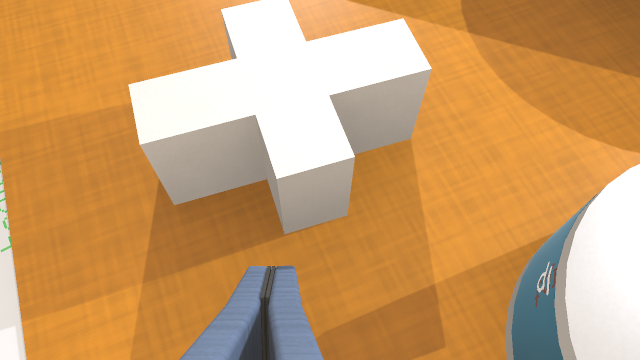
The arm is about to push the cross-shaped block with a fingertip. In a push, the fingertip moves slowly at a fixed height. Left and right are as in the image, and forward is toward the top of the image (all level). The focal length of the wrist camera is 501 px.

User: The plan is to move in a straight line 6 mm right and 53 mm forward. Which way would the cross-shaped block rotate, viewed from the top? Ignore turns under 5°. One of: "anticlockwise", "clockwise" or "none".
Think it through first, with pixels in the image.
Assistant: The push goes from [272, 312] to [300, 124].
In the image, it goes mostly up.
The center of mass is at [285, 114]. Projected to the push's height, it's at [285, 119].
The push's line passes right of the center of mass.
Pushing up, right of the center of mass, turns it counterclockwise.
Answer: anticlockwise

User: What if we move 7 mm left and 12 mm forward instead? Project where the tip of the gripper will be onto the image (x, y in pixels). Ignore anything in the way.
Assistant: [245, 262]

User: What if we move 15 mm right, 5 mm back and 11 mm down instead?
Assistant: [337, 342]
